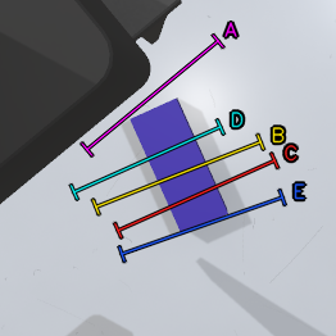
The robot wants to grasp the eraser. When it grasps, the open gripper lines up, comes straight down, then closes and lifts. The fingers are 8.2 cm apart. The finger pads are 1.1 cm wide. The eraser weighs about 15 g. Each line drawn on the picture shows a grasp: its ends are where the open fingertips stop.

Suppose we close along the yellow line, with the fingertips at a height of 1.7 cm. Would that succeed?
No.
